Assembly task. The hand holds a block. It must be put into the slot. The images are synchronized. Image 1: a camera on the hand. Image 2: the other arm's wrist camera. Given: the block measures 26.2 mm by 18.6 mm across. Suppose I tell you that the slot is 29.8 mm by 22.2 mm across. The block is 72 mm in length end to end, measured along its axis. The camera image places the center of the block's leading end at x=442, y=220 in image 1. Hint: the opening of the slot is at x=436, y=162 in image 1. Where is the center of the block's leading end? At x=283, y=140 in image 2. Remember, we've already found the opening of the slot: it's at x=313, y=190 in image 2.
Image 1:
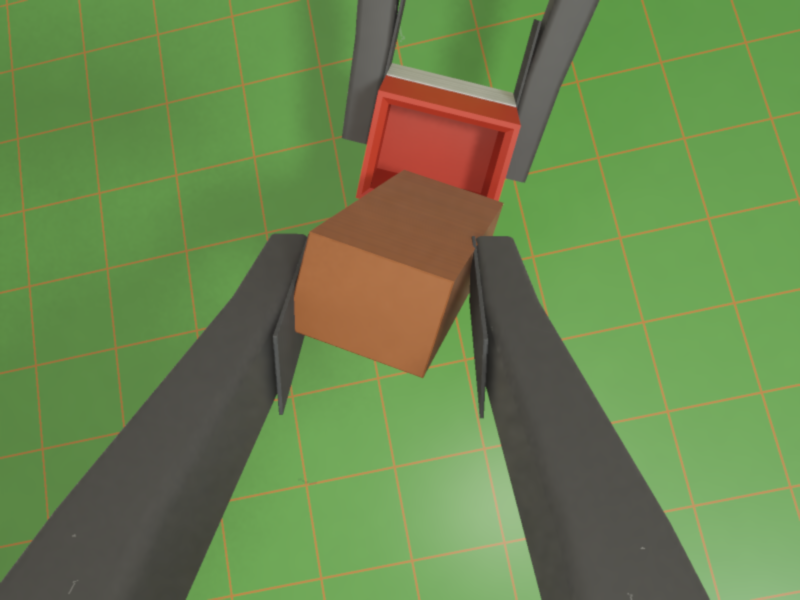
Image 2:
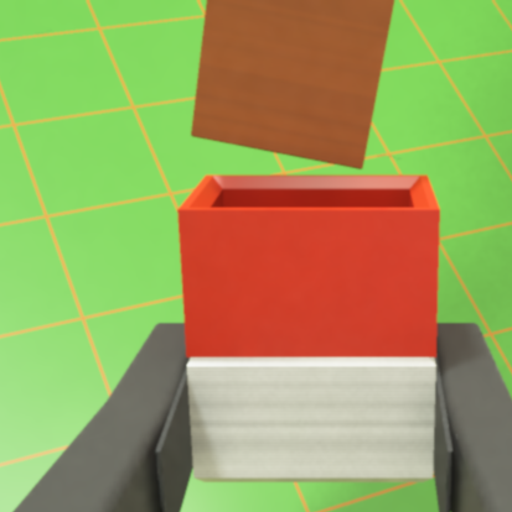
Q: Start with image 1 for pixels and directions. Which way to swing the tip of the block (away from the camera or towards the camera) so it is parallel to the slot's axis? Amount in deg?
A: Towards, 7 degrees

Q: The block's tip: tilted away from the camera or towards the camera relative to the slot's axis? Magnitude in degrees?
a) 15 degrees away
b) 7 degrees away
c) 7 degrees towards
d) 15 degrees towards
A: b

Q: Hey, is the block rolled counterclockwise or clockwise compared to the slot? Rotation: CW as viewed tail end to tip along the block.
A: Clockwise

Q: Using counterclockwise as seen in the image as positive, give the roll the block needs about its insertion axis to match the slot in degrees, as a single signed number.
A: 2

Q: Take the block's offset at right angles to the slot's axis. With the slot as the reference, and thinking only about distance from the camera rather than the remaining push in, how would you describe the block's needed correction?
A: Closer to the camera

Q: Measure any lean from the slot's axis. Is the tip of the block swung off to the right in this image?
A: Yes.

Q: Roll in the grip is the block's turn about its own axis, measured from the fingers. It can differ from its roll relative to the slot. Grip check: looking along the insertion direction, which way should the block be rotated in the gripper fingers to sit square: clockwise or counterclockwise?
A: Counterclockwise

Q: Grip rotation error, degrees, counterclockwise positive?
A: -16°

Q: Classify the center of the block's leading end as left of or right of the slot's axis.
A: Right

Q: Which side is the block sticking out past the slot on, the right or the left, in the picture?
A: right
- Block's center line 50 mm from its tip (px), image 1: x=396, y=272
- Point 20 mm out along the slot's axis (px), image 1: x=433, y=186
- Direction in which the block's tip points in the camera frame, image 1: [0.23, -0.29, 0.93]
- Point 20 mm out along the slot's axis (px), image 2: x=310, y=50
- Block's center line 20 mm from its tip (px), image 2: x=303, y=9
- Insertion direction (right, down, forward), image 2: [0.00, 0.94, 0.35]
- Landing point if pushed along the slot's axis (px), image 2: x=284, y=176
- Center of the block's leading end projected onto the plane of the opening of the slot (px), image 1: x=443, y=213
